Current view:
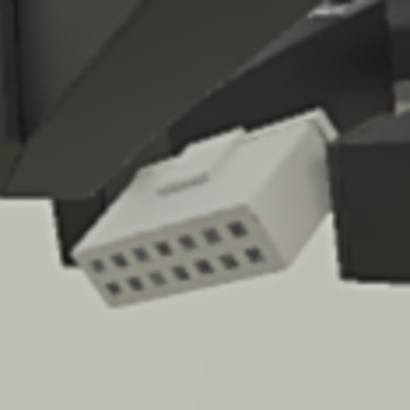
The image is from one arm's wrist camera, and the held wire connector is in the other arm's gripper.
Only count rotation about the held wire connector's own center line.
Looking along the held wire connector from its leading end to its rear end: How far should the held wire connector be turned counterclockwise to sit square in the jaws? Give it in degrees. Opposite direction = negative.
-16
